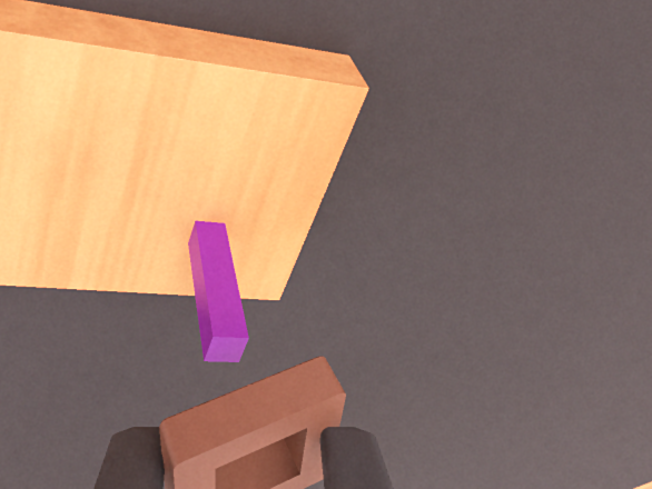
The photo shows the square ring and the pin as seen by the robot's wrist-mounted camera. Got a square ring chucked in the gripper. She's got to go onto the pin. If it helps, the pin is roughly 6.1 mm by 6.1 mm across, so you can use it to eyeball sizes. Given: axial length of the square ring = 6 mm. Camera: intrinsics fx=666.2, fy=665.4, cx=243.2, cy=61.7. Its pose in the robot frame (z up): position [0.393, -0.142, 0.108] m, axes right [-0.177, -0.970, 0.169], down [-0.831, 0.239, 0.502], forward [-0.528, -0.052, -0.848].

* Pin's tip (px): [226, 349]
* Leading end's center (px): [243, 430]
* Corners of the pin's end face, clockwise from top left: [212, 336], [248, 338], [238, 362], [203, 361]
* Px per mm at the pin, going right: 6.2
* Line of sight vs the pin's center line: 54°
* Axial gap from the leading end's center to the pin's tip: 14.5 mm
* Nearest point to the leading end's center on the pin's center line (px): [240, 436]
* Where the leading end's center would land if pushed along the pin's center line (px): [228, 344]
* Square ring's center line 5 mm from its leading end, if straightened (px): [249, 466]

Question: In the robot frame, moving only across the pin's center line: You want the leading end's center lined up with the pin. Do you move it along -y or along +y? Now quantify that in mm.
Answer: 0.6 mm +y

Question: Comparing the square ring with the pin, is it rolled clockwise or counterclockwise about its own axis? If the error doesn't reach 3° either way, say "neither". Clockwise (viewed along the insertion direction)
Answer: Counterclockwise

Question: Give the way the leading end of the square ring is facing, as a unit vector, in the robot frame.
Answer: [0.11, 0.22, -0.97]

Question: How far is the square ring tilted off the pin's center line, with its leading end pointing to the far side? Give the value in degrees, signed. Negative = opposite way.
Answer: -6

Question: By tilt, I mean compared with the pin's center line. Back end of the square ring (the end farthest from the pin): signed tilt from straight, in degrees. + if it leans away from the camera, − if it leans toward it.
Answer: 6°

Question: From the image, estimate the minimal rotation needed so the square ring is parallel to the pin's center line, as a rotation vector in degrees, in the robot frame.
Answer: [-13, 7, 0]

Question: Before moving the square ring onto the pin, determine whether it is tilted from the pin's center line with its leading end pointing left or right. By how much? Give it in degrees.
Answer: 13° left

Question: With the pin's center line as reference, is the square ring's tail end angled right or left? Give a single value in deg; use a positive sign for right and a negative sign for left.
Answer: +13

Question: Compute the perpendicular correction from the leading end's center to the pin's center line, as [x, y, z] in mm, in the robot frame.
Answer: [-1.2, 0.6, 0.0]

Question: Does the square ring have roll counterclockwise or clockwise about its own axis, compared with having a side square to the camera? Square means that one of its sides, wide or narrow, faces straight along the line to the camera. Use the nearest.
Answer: Clockwise

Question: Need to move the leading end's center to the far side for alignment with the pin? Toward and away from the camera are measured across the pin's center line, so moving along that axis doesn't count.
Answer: Yes
